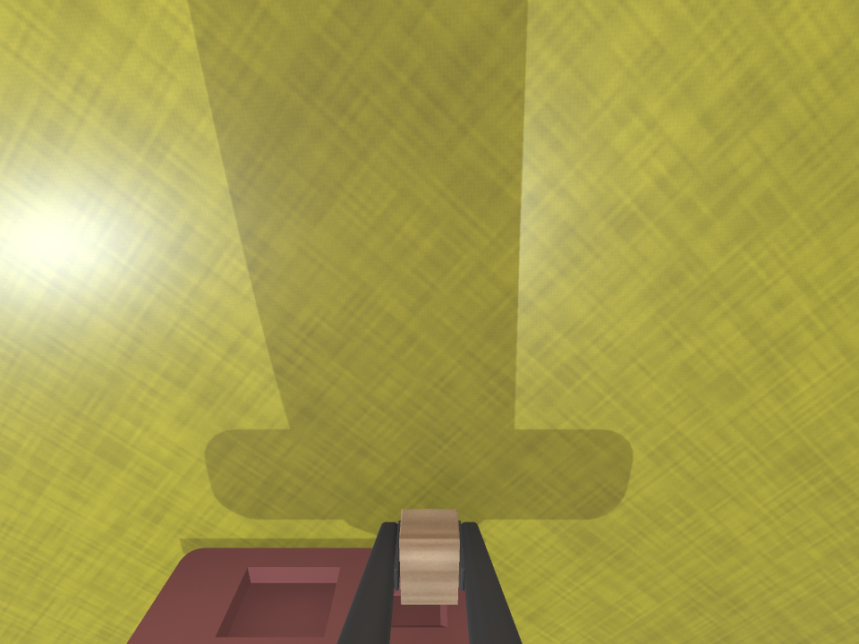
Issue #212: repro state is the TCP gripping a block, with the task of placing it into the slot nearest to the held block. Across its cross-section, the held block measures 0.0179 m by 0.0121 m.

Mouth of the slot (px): [411, 599]
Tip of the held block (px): [429, 587]
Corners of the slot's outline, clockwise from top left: [383, 579], [440, 579], [441, 620], [379, 620]
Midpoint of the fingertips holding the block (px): [429, 530]
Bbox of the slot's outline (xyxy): [379, 579, 441, 620]
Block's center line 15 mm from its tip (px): [429, 553]
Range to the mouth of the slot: 16.7 cm
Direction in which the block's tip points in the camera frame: [0.00, 0.94, 0.34]
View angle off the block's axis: 37°
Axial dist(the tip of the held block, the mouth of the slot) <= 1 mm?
No
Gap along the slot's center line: 6.9 mm
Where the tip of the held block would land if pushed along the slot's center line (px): [429, 601]
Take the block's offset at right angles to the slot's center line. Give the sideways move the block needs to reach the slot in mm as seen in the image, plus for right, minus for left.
-6.2 mm
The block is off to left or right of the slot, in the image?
Right
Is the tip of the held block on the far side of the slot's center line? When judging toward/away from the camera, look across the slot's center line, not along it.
No
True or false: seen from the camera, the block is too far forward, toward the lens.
True
